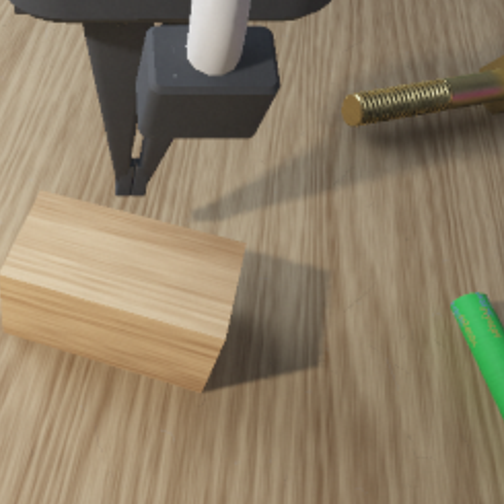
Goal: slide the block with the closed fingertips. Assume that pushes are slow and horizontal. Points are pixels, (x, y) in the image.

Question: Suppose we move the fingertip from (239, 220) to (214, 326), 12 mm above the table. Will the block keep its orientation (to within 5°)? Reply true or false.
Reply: false
